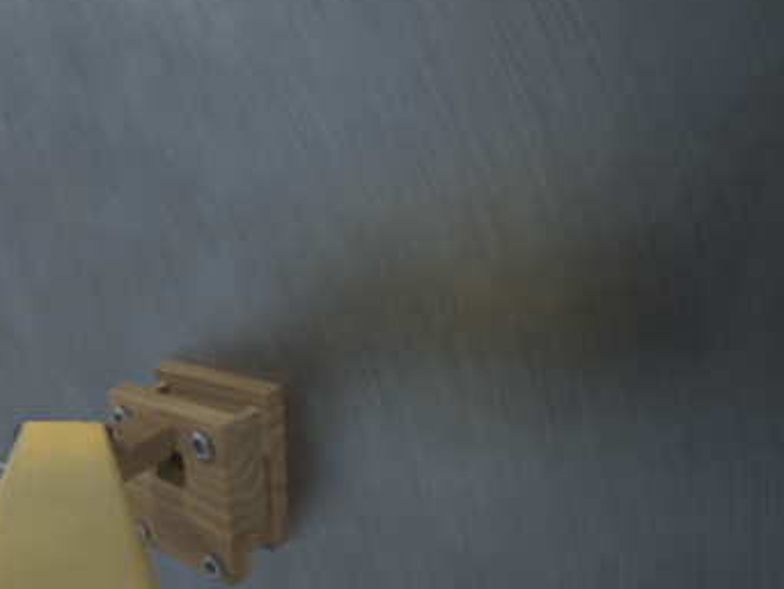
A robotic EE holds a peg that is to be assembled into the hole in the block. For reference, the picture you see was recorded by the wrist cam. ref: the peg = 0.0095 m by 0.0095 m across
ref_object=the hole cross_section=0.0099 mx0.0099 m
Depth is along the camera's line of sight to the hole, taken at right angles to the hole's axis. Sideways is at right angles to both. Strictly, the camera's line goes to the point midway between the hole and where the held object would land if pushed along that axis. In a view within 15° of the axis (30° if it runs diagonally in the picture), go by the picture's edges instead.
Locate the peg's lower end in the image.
(158, 432)

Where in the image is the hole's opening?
(169, 466)

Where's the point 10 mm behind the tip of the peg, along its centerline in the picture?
(125, 449)

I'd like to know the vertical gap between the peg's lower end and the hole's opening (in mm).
0.5 mm

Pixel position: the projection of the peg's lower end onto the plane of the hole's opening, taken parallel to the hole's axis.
(160, 431)

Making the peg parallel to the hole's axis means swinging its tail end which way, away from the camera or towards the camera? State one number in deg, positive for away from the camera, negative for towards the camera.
-0.6

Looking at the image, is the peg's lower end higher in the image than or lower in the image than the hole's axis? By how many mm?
higher, 8.1 mm

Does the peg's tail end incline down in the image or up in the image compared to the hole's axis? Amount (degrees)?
up, 3.2 deg

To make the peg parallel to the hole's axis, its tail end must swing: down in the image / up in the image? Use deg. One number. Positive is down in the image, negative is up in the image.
+3.2

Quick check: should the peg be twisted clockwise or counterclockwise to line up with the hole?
counterclockwise

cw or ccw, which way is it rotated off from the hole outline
cw

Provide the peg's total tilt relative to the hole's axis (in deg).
3.2 deg
